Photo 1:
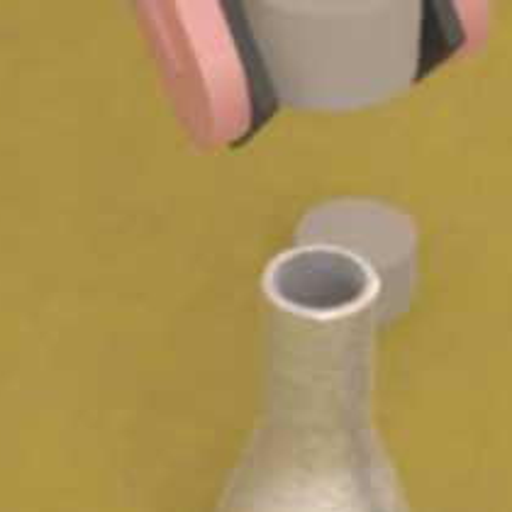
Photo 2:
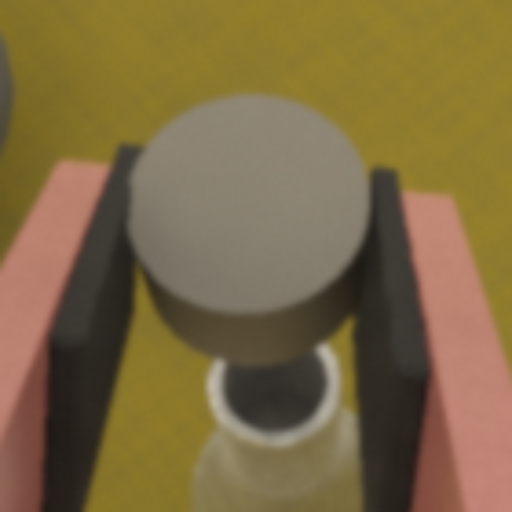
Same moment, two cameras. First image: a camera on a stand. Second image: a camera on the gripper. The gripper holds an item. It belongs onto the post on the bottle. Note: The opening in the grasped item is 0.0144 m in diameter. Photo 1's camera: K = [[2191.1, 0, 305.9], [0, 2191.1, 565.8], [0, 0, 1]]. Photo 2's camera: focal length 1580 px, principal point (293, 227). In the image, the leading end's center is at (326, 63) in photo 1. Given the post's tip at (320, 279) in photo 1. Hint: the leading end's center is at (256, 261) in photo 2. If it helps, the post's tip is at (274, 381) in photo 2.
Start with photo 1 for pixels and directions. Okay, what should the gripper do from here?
It's lined up and straight, so slide it straight on.
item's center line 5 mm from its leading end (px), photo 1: (327, 21)
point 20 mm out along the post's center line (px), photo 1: (324, 133)
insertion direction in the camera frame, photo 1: [-0.02, 0.70, 0.71]
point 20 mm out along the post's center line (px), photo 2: (262, 304)
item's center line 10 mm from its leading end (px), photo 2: (248, 209)
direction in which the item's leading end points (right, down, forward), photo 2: [0.04, 0.44, 0.90]
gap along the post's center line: 29.1 mm
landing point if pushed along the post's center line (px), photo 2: (275, 380)
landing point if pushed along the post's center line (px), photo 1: (320, 280)
